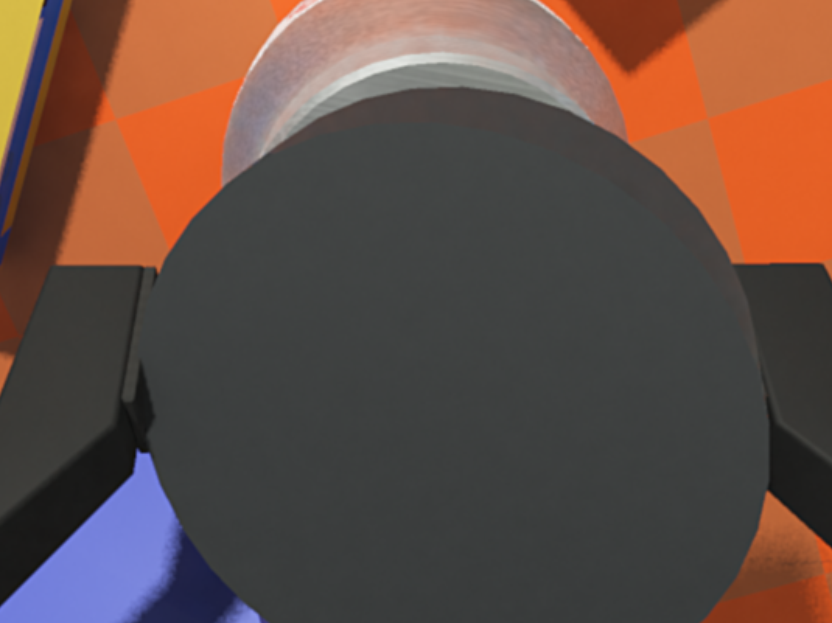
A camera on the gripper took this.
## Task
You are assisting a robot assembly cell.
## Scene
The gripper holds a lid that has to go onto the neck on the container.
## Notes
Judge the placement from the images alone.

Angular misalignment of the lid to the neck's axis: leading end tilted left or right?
Right
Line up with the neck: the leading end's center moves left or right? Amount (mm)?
Left, 0.2 mm
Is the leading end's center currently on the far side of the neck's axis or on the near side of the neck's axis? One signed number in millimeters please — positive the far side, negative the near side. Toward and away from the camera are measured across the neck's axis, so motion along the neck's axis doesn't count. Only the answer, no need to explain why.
-0.2
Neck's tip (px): (437, 248)
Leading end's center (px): (458, 361)
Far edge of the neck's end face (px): (466, 415)
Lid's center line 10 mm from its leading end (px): (437, 411)
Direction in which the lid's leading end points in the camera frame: [0.27, -0.27, 0.93]
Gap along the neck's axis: 31.3 mm
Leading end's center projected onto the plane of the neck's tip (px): (438, 247)
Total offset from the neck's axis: 0.3 mm
